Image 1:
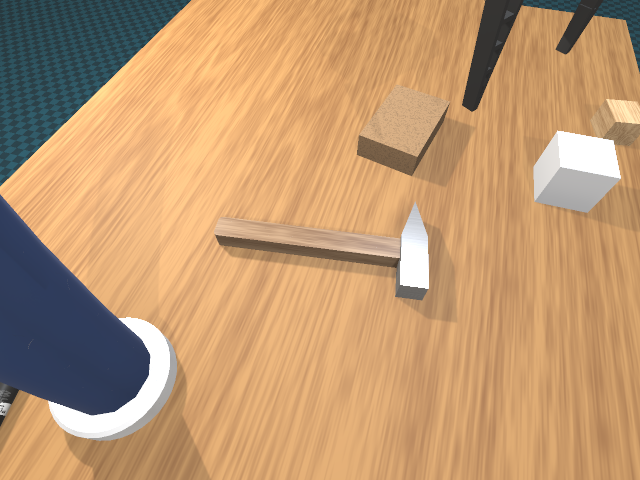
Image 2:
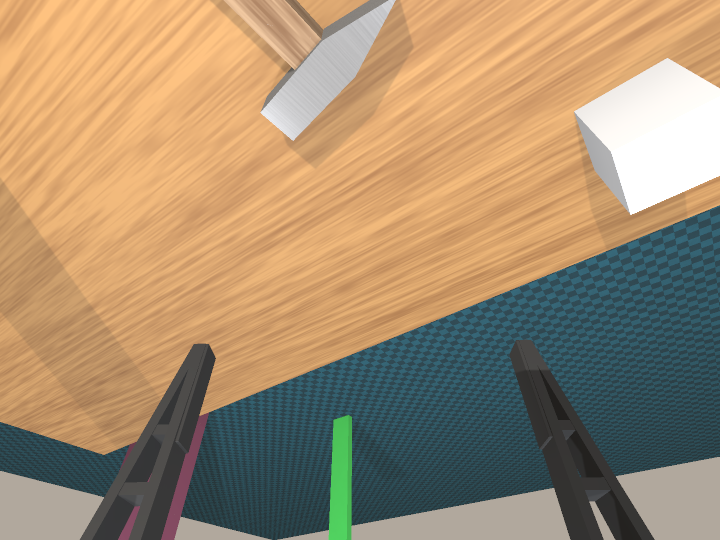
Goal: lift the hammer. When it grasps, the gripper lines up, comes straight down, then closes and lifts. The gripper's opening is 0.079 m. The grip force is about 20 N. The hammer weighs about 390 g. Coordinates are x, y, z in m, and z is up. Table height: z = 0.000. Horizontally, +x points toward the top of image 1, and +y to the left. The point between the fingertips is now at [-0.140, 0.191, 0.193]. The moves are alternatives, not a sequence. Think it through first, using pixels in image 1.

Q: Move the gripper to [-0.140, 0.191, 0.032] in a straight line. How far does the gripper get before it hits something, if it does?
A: Path of the gripper's tip: [518, 77] to [440, 239]
Height above the table: 0.193 m to 0.032 m
Nothing is in the way.
Answer: All the way

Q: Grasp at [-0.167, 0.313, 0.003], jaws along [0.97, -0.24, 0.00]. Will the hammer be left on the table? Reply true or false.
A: Open fingertips: [294, 320] and [315, 245]
Their height above the table: 0.003 m
Way in: a finger hits the hammer at [312, 236].
Answer: true
